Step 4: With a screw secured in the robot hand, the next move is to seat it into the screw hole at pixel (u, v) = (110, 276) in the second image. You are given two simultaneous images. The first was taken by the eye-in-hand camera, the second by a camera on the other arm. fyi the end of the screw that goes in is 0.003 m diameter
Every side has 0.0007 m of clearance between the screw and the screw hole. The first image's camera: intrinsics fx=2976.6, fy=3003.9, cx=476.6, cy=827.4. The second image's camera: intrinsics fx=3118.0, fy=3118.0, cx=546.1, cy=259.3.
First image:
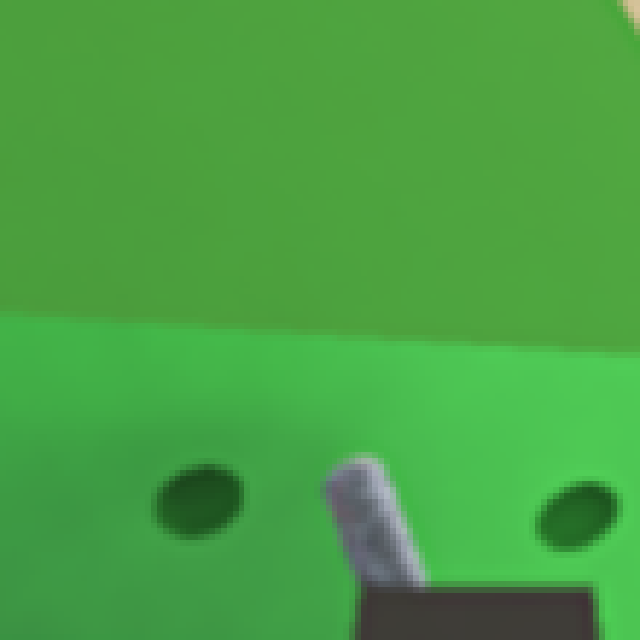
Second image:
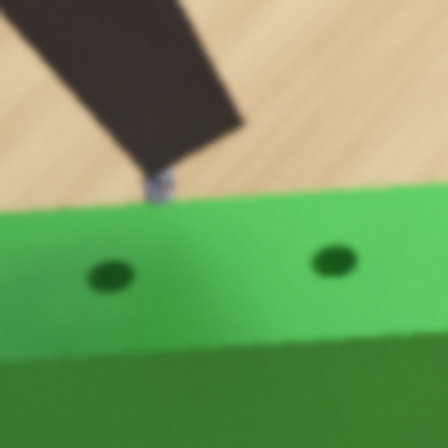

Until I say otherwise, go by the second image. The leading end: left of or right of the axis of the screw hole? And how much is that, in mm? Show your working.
Leading end at (159,193), screw hole at (110,276)
Gap along the axis ≈ 4.6 mm
Pushed straight in, it lands at (165,232)
Its miss has a component of 61.3 px right
Scale that way ≈ 11.41 px/mm
Offset = 61.3 / 11.41 = 5.4 mm
Answer: right, 5.4 mm
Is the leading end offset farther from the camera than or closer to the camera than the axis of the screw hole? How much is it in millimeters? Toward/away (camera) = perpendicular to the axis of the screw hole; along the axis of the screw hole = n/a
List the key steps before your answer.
The second image: leading end at (159,193), screw hole at (110,276)
The first image: leading end at (352,479), screw hole at (199,502)
Let g be the gap along the axis, d the offset away from the second image's camera, and s the offset to the right in the second image
s ≈ 5.4 mm
In the second image it looks 6.5 mm out along the axis: 0.74 g + 0.67 d - 0.01 s = 6.5
In the first image it looks 1.5 mm out along the axis: 0.68 g - 0.68 d + 0.28 s = 1.5
Solving: g = 4.6 mm, d = 4.7 mm
Answer: farther, 4.7 mm
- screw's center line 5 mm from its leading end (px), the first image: (384,565)
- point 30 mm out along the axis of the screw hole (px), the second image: (63,7)
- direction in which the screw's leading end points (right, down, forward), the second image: [-0.02, 0.63, 0.78]
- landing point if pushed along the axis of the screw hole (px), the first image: (323,415)
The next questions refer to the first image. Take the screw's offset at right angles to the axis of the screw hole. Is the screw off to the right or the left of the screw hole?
It's off to the right.
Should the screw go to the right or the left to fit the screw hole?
It should go to the left.
